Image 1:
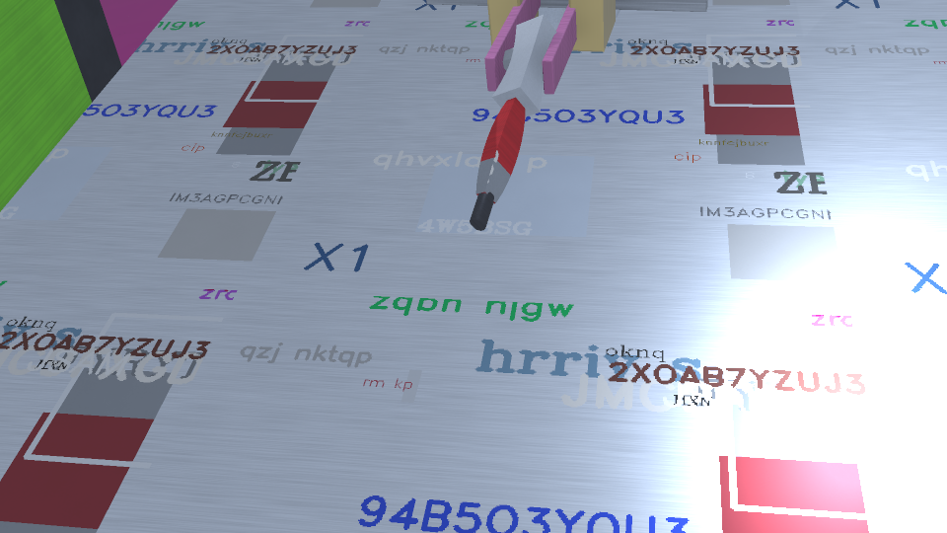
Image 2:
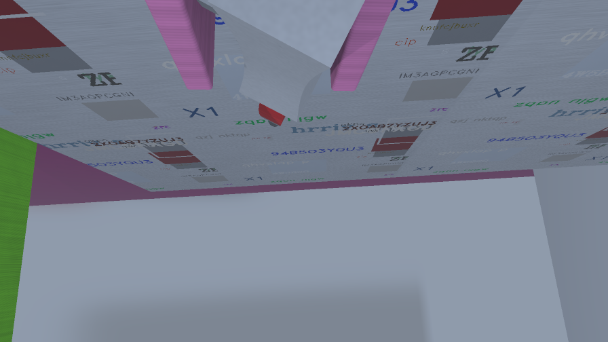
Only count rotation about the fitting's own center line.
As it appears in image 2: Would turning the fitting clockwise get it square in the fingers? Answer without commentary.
no

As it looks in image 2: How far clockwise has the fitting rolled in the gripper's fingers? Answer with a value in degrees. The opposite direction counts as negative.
27.3
